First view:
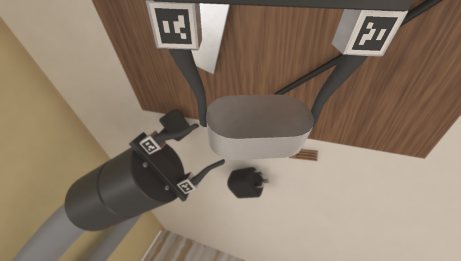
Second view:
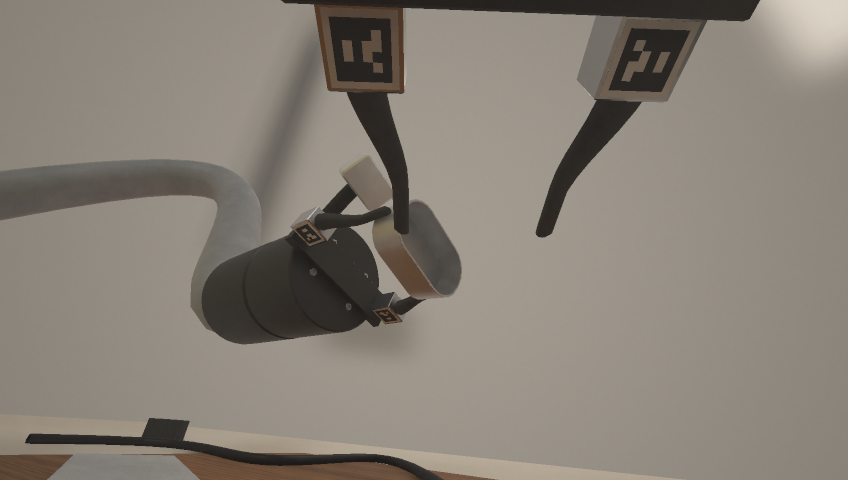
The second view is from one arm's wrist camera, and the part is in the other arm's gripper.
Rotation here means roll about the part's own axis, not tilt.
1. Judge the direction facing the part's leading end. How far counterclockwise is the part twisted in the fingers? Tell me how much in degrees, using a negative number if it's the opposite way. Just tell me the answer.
-4
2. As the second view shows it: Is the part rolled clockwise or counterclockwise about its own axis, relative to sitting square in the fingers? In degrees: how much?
4° clockwise
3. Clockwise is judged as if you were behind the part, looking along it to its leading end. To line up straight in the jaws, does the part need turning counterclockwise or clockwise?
clockwise
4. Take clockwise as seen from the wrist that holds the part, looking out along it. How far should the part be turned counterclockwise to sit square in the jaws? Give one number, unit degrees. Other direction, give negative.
-4
